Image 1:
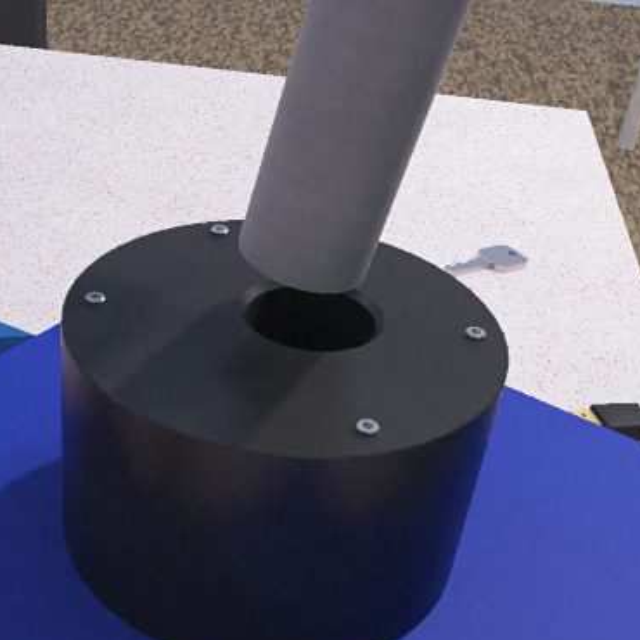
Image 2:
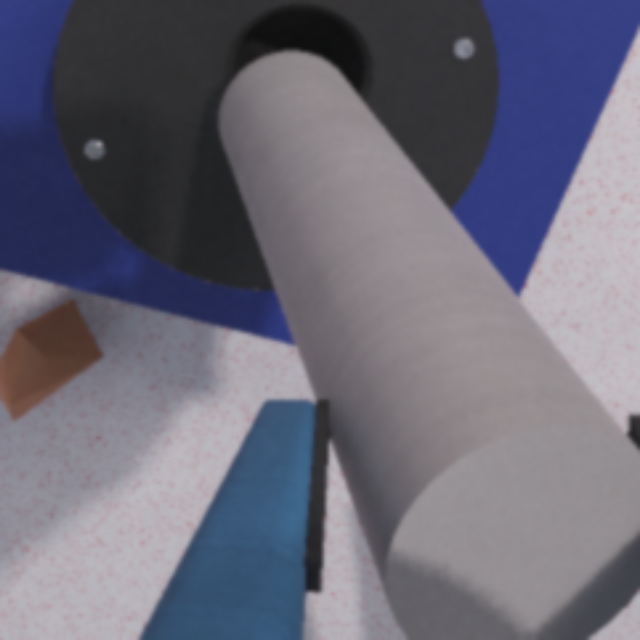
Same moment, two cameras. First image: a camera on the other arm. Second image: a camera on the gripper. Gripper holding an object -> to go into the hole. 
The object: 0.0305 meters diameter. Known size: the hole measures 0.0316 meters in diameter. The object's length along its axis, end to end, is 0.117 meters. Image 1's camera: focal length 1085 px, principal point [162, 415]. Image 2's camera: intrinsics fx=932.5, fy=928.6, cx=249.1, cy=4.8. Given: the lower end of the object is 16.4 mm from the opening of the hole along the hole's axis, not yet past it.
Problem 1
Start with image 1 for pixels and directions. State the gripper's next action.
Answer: Swing the object's tail end 9.7 degrees to the left, pivoting on its leading end. Shift the object 4.2 mm to the right and 3.0 mm away from the viewer. Then push it straight in.
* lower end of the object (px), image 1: [302, 255]
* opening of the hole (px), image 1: [311, 312]
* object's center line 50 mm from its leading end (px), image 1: [372, 47]
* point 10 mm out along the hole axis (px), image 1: [317, 275]
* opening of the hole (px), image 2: [299, 74]
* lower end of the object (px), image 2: [287, 116]
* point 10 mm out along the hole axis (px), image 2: [301, 90]
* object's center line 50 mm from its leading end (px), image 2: [349, 228]
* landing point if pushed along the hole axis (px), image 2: [284, 89]
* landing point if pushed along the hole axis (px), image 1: [293, 316]
